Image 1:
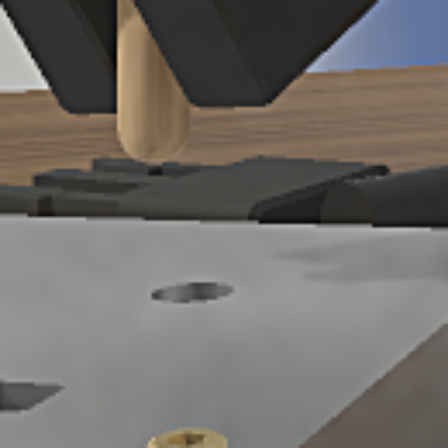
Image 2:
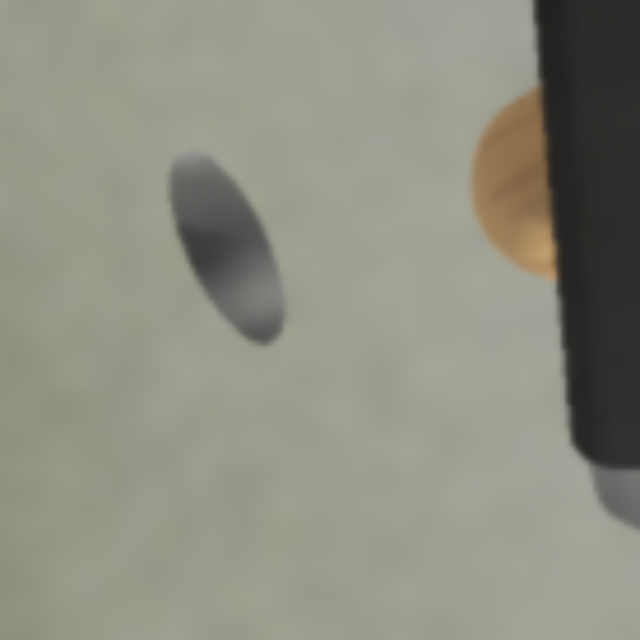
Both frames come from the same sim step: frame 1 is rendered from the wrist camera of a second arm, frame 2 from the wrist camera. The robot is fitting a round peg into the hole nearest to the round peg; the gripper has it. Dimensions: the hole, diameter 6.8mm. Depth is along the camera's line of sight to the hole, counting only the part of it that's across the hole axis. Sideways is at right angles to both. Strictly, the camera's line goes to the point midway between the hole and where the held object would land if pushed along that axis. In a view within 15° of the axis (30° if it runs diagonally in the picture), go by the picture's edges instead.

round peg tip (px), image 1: (154, 163)
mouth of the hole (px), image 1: (192, 292)
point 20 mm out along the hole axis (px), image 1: (179, 52)
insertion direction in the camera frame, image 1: [0.03, 0.99, 0.14]
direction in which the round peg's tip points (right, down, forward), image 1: [-0.01, 1.00, 0.06]
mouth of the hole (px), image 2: (228, 247)
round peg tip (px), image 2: (488, 222)
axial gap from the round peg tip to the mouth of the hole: 10.4 mm
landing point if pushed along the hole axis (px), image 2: (218, 339)
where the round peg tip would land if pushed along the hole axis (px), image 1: (161, 284)
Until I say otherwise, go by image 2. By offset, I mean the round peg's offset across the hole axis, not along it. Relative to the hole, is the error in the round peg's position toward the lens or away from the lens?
Toward the lens
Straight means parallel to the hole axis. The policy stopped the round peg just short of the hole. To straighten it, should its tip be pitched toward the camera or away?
Its tip should be pitched toward the camera.
